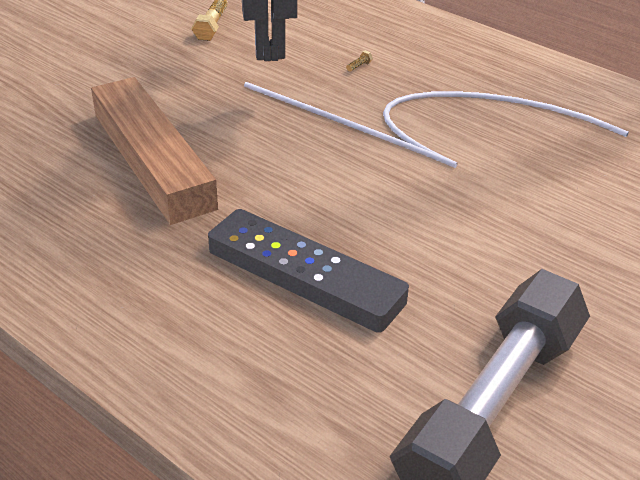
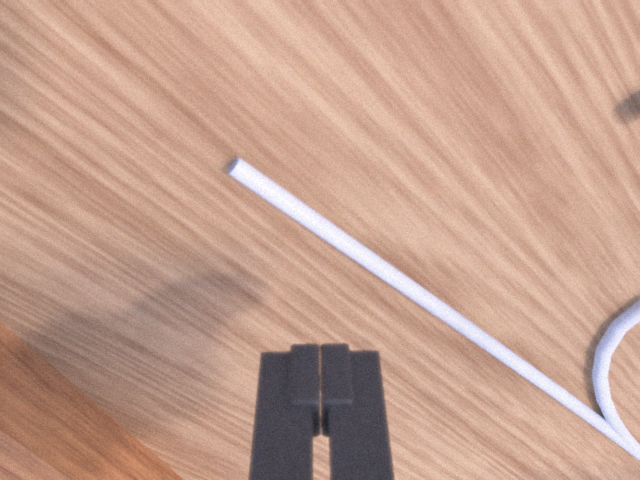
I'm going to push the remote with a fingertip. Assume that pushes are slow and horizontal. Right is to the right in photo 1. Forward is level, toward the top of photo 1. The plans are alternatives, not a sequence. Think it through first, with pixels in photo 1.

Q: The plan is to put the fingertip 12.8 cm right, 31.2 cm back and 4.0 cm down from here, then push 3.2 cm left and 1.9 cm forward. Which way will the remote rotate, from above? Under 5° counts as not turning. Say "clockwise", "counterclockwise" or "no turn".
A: Center of mass: [305, 267]
Path: [429, 318] to [384, 299]
The line of the push goes through the center of mass.
That leaves almost no lever to turn it.
Answer: no turn

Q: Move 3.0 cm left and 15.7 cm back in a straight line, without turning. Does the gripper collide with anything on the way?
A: Path of the gripper's tip: [270, 57] to [227, 149]
Height above the table: 4.8 cm to 4.8 cm
Nothing is in the way.
Answer: No

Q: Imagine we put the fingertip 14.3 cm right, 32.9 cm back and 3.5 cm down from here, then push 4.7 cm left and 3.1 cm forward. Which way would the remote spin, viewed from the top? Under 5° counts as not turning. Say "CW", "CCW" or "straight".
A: Center of mass: [305, 267]
Path: [452, 331] to [384, 299]
The line of the push goes through the center of mass.
That leaves almost no lever to turn it.
Answer: straight

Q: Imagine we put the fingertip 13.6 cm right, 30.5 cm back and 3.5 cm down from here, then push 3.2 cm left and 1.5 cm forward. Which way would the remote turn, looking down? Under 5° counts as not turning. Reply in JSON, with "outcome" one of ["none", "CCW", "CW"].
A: Center of mass: [305, 267]
Path: [439, 306] to [394, 291]
Looking along the push, its line passes 0.1 cm right of the center of mass.
That leaves almost no lever to turn it.
Answer: {"outcome": "none"}
